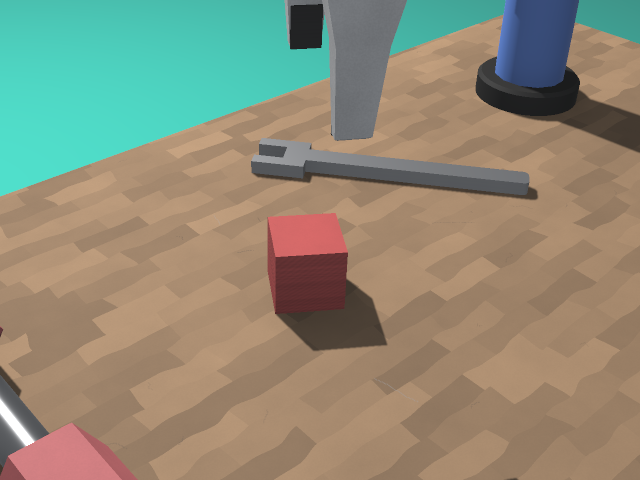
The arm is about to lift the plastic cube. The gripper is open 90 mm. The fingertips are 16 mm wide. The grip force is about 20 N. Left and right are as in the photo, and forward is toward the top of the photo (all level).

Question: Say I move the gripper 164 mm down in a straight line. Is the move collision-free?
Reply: No.
